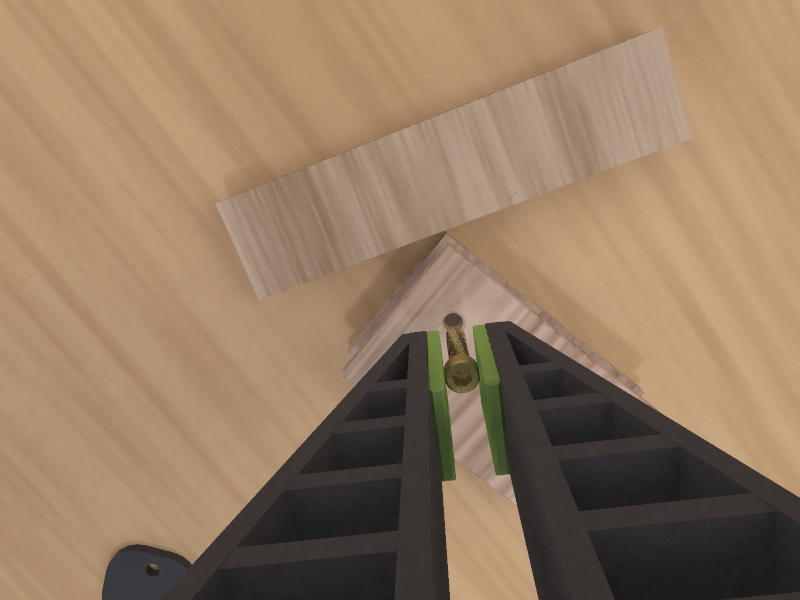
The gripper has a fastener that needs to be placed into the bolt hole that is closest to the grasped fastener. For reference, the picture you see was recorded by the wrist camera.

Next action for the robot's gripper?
It's lined up and straight, so slide it straight in.
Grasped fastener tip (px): [455, 334]
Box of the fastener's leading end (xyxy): [445, 326, 464, 343]
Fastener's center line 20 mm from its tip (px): [460, 369]
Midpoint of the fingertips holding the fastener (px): [460, 367]
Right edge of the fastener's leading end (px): [464, 333]
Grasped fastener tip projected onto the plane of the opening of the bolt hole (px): [453, 323]
